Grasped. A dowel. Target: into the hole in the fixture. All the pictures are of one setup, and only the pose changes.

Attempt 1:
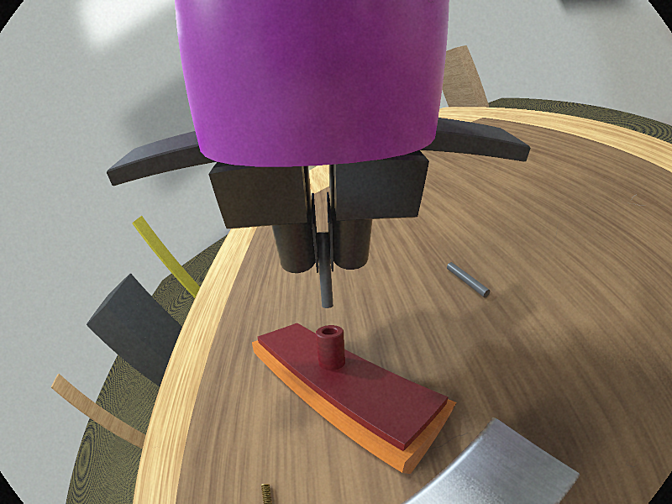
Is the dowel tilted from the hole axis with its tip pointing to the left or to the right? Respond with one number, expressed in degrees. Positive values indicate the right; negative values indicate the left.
0
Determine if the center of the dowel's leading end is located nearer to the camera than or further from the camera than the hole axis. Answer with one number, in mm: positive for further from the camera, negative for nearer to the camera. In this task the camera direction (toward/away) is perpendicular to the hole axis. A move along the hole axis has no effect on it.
-1
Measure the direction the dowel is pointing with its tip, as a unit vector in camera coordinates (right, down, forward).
[0.06, 0.98, 0.16]

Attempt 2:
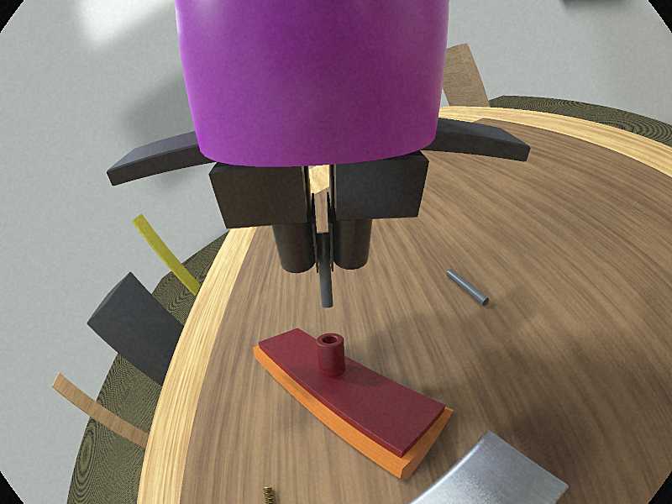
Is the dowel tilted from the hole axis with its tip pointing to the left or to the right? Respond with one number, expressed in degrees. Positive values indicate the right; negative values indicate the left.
0
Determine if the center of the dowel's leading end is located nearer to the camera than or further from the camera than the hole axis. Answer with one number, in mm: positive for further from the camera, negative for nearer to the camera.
0
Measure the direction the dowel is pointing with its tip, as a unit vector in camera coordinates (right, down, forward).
[0.05, 0.98, 0.18]

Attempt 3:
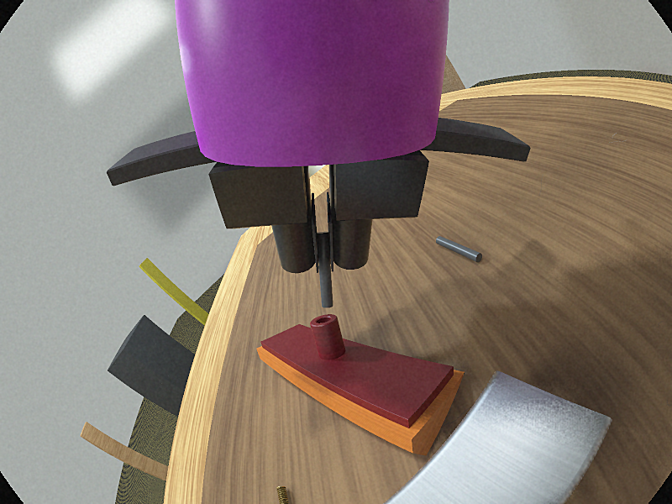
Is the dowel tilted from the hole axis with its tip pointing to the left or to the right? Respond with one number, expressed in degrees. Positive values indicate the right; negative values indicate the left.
-9
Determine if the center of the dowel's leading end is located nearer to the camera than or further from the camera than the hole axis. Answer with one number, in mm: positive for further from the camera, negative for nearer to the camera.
-2
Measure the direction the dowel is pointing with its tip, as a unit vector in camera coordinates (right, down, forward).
[0.05, 0.98, 0.18]

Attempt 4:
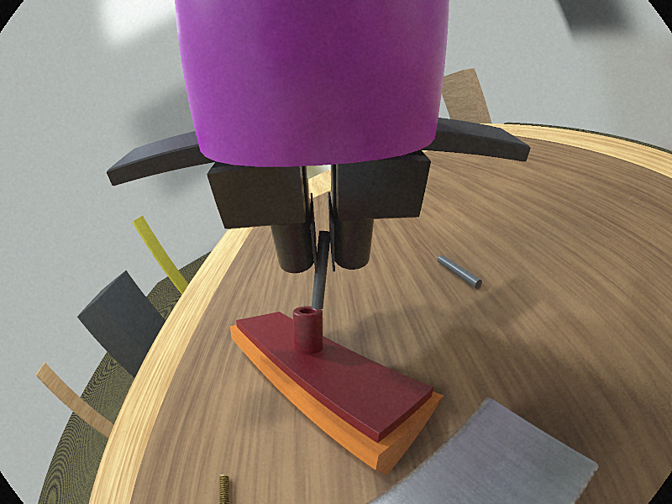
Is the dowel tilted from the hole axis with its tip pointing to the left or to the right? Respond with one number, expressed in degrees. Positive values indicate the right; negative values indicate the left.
-6
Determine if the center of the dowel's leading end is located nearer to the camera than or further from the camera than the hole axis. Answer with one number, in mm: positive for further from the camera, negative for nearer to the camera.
-1
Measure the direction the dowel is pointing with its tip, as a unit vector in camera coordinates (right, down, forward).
[-0.11, 0.99, -0.02]

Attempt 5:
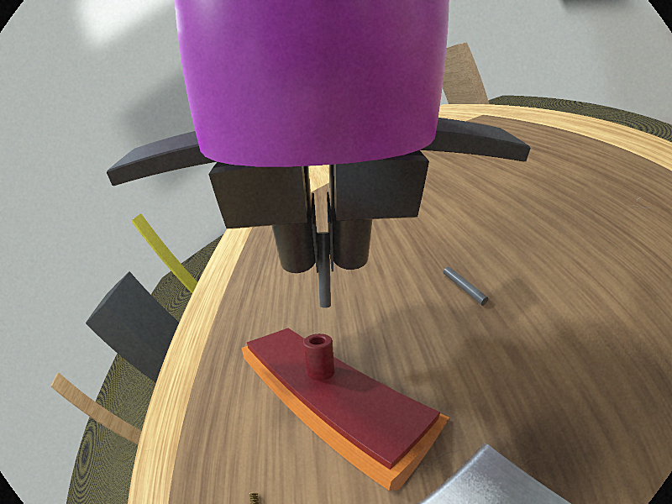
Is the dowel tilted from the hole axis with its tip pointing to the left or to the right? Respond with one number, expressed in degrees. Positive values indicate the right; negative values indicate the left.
-2
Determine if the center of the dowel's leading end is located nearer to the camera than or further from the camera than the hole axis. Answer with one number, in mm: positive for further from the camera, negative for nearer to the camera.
6
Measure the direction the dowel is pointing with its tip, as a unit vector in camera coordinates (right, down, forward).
[0.02, 0.98, 0.20]
